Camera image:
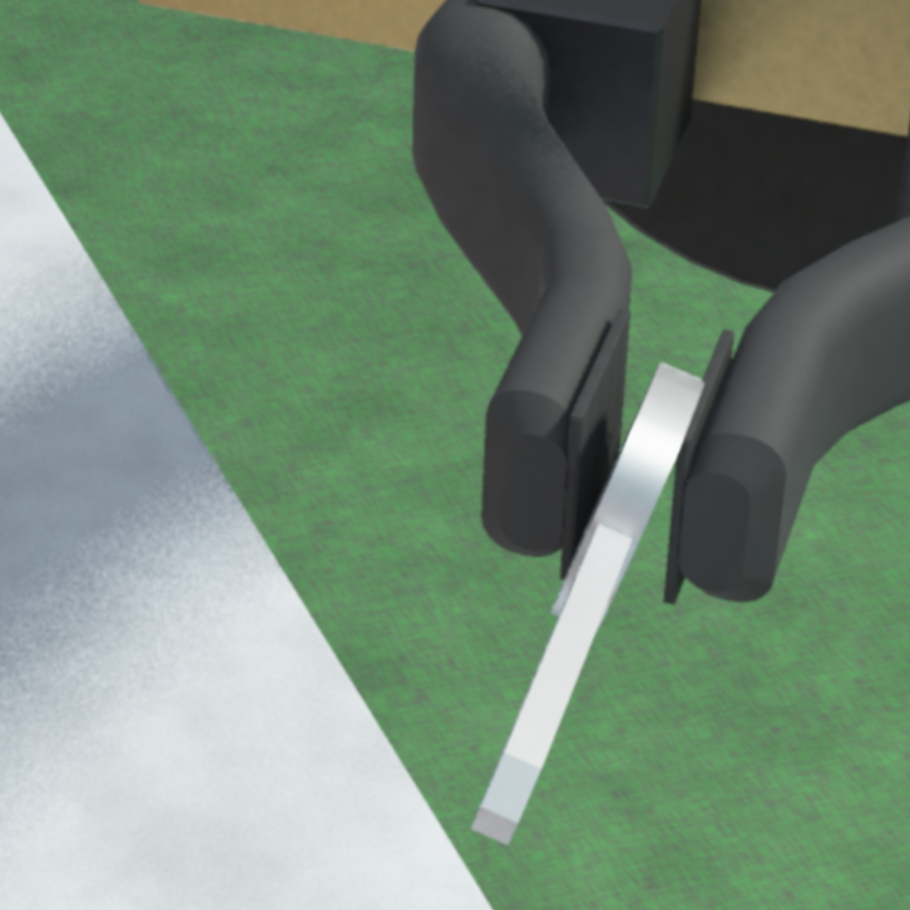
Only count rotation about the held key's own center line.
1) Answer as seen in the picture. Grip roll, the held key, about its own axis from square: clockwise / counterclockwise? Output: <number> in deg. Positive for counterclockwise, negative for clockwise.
-15
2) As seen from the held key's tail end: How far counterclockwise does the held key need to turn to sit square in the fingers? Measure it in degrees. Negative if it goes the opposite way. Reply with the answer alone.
-15
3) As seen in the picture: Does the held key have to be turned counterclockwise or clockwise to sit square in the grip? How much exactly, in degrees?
15° counterclockwise
